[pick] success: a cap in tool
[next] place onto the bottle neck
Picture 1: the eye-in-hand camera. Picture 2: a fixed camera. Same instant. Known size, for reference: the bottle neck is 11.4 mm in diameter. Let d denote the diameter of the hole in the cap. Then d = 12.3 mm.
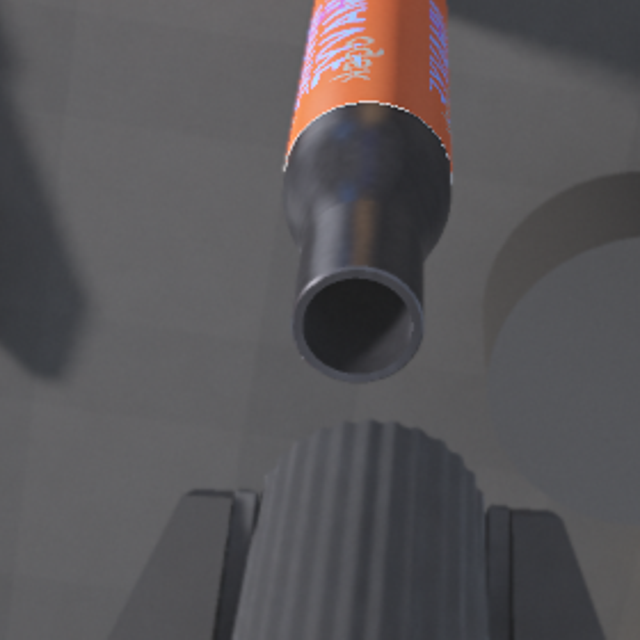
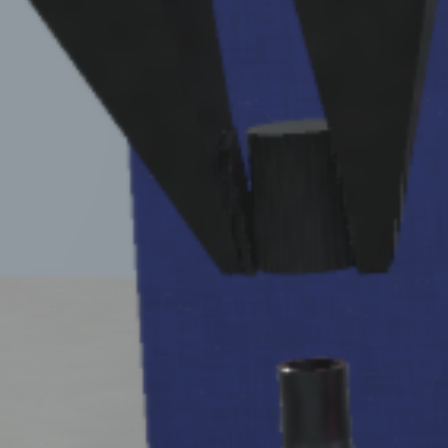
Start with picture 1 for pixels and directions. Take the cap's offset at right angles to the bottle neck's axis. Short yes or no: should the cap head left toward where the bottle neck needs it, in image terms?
Yes
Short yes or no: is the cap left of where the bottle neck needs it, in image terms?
No
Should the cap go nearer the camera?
Yes
